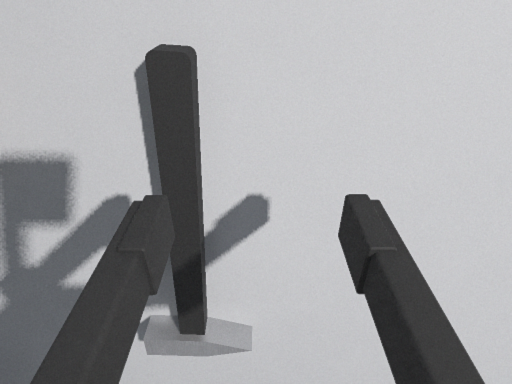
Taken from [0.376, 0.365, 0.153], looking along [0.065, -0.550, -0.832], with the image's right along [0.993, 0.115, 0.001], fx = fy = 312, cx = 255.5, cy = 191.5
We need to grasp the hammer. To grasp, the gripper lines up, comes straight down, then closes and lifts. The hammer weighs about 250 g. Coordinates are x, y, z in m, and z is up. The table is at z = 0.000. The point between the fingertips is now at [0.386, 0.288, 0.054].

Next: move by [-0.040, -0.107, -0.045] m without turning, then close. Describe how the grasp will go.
It's held firmly, and lifts cleanly.
